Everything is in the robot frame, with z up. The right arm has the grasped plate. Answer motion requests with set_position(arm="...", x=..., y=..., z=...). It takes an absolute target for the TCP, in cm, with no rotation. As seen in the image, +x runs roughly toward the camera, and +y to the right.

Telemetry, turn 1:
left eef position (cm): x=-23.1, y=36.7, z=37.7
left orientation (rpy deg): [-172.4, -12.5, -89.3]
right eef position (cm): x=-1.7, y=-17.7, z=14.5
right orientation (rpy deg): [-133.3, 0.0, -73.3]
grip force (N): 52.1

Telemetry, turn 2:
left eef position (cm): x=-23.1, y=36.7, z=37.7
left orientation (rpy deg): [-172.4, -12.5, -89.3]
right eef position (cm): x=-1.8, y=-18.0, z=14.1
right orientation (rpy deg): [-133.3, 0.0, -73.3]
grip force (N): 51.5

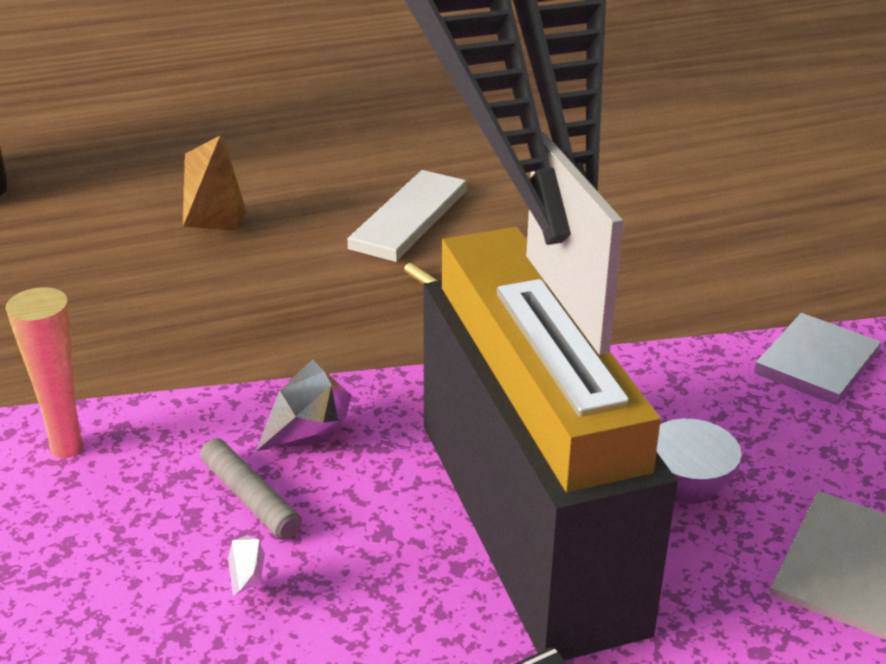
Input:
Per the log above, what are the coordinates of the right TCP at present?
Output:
x=-1.8, y=-18.0, z=14.1
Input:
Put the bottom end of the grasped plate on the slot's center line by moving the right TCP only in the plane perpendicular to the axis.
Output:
set_position(arm="right", x=-2.1, y=-18.1, z=14.1)
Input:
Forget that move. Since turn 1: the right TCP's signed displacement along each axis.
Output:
x=-0.1, y=-0.3, z=-0.4
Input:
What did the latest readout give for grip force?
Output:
51.5 N
